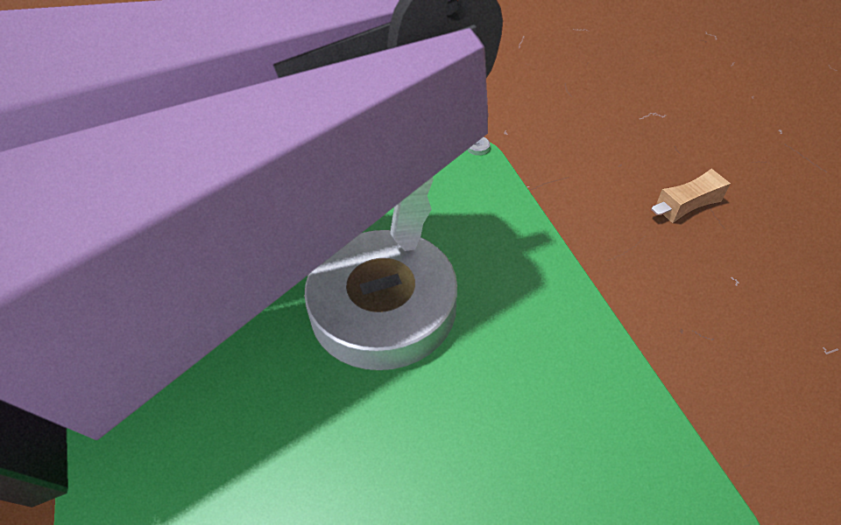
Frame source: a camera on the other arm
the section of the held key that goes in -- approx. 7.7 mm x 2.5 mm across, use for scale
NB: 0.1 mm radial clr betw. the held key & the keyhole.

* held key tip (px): x=407, y=246
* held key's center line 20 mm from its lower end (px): x=423, y=160
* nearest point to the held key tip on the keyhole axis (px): x=380, y=282

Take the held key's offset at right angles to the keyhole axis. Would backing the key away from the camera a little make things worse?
Yes
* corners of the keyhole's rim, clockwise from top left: x=359, y=284, x=397, y=273, x=402, y=283, x=363, y=295

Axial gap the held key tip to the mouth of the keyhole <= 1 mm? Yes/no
yes

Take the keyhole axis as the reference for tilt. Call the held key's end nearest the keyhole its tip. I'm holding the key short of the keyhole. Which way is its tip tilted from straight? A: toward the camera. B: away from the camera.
A

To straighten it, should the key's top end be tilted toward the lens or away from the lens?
Toward the lens, 13 degrees.
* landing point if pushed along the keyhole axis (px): x=407, y=248
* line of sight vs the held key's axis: 56 degrees

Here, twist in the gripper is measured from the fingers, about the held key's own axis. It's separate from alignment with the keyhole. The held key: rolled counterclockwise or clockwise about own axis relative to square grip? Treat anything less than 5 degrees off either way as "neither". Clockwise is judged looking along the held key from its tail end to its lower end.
neither
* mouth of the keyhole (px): x=380, y=284
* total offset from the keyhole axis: 1.06 cm
